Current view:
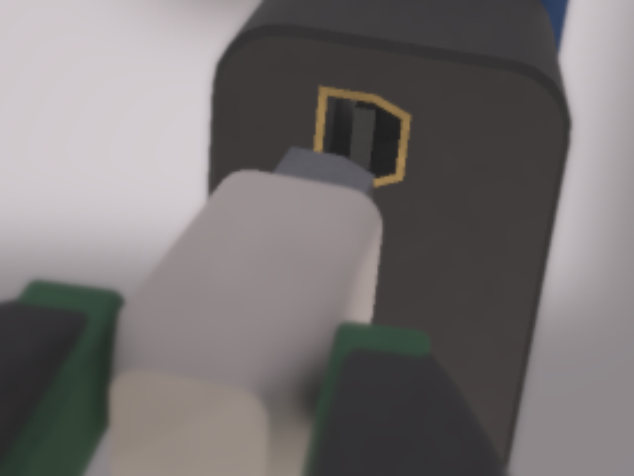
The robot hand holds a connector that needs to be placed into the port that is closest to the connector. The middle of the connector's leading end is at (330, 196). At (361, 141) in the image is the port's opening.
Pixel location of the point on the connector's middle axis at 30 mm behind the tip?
(231, 369)
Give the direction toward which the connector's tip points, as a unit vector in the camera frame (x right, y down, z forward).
[0.08, -0.50, 0.86]
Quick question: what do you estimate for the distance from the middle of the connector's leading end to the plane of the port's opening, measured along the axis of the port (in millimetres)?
22.4 mm
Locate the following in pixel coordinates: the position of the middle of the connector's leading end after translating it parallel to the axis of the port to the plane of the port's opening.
(354, 120)
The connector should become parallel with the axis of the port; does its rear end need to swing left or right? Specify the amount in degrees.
Right, 5°
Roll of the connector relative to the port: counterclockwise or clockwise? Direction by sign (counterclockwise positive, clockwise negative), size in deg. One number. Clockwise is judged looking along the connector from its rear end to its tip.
0
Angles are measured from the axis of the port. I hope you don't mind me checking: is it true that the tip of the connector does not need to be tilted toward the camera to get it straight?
Yes
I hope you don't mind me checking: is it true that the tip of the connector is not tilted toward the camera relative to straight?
No
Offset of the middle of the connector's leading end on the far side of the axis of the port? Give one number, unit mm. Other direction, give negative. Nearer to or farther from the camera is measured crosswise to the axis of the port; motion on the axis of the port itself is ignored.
-1.9
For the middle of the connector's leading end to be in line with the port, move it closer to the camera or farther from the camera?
Farther
